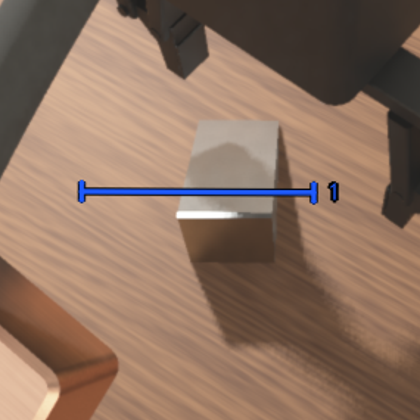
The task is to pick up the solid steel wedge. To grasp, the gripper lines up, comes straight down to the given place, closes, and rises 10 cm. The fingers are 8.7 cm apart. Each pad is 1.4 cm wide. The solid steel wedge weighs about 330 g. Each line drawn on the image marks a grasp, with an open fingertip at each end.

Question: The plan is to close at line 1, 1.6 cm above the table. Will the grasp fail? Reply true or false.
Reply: false
